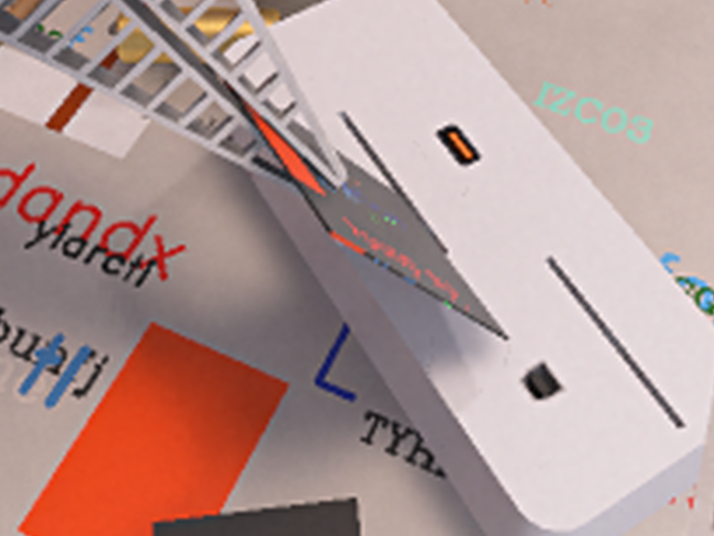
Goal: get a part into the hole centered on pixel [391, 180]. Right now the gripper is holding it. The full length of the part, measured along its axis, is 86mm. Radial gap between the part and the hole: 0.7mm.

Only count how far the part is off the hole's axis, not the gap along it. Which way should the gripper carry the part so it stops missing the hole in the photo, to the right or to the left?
It should carry it to the left.
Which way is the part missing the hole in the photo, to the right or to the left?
It's missing it to the right.
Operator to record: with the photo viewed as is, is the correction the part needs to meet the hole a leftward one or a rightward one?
Leftward
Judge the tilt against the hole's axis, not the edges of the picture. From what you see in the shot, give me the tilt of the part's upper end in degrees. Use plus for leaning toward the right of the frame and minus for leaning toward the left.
-28°
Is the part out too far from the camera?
No
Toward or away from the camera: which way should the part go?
Away from the camera
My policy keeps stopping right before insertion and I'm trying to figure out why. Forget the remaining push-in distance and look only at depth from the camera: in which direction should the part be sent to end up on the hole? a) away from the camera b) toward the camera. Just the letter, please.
a
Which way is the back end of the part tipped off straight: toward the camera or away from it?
The back end is tipped toward the camera.
